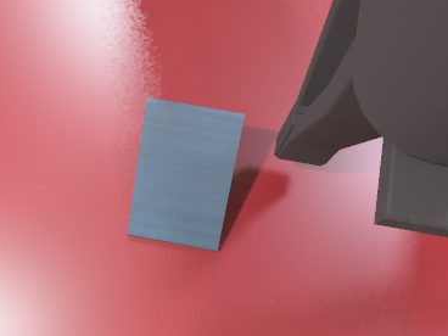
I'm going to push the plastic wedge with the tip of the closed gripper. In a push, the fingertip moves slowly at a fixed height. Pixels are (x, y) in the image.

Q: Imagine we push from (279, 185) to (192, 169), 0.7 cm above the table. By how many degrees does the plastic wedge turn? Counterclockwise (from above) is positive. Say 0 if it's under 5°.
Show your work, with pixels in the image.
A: In the image, it goes mostly left.
The center of mass is at (186, 165).
The push's line passes through the center of mass.
Pushing left, through the center of mass, slides it with almost no turn.
Answer: 0
